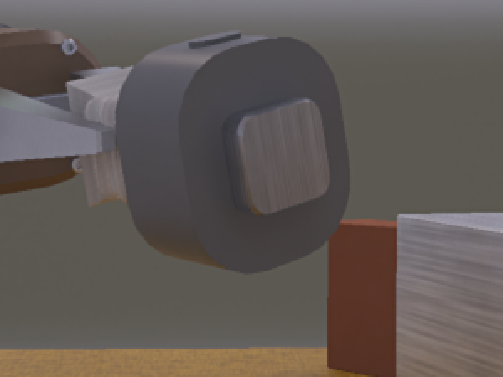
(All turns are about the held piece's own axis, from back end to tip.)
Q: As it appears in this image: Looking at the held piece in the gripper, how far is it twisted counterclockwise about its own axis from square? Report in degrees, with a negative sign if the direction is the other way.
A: 6.0
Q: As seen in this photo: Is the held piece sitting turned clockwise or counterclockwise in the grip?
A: Counterclockwise
